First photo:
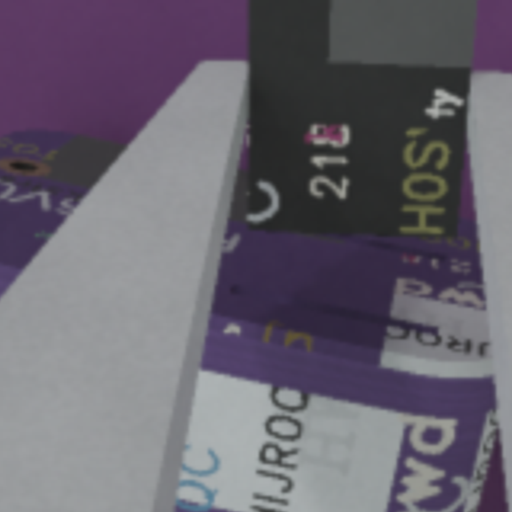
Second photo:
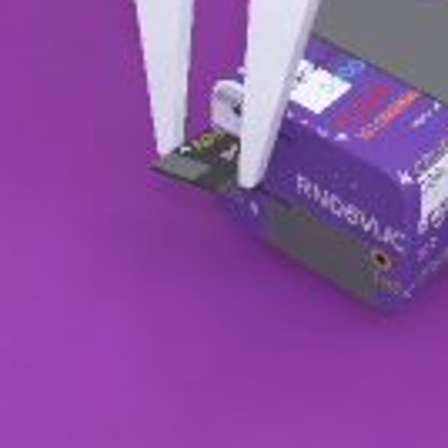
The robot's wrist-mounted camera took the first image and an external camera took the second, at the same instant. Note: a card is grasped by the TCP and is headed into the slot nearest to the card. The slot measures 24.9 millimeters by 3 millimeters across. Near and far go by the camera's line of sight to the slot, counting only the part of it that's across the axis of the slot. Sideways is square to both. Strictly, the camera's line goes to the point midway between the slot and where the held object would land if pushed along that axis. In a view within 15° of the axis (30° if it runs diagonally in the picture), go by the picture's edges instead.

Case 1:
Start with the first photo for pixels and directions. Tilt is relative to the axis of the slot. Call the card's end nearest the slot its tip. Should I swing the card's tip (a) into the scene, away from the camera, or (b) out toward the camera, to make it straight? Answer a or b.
b
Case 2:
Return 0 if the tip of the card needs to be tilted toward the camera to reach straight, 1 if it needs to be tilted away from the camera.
0
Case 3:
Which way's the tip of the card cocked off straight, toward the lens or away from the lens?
Away
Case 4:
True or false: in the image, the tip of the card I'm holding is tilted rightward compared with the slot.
True
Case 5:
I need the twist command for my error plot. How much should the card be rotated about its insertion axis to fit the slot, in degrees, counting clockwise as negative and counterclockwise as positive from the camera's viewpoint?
-6°
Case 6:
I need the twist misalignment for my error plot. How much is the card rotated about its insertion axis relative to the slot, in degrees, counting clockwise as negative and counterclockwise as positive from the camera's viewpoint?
6°
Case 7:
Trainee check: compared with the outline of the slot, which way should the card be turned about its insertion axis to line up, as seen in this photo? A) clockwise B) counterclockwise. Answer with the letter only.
A
